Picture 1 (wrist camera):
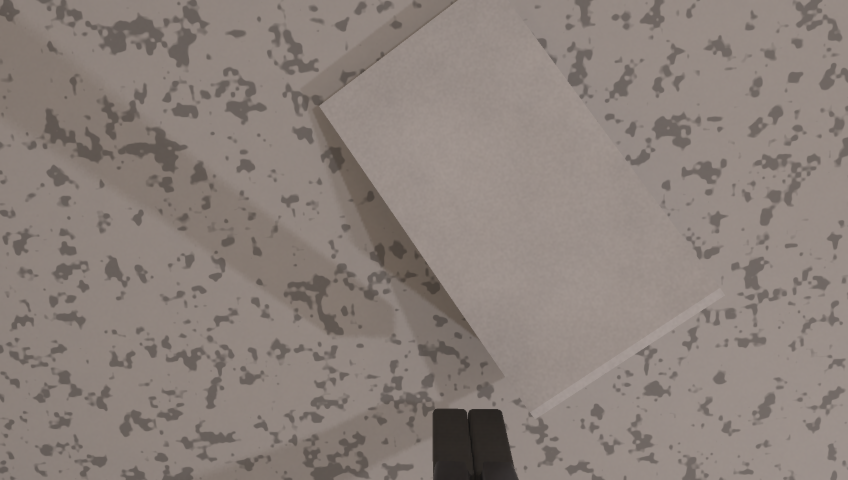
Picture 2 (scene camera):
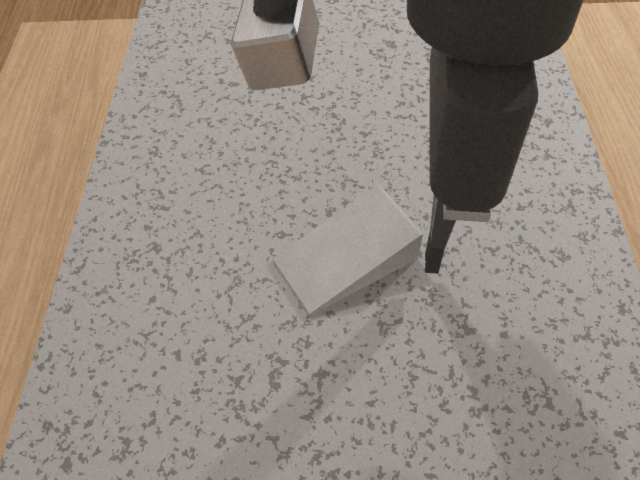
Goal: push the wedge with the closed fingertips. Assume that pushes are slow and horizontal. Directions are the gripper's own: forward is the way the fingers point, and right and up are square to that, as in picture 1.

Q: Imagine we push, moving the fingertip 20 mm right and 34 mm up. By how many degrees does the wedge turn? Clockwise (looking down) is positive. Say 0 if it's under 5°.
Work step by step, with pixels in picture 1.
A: The push goes from [467, 424] to [561, 284].
In picture 1, it goes mostly up.
The center of mass is at [536, 230]. Projected to the push's height, it's at [541, 237].
The push's line passes right of the center of mass.
Pushing up, right of the center of mass, turns it counterclockwise.
Answer: -25

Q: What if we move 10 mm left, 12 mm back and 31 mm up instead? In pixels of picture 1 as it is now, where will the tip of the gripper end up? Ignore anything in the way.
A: [423, 315]
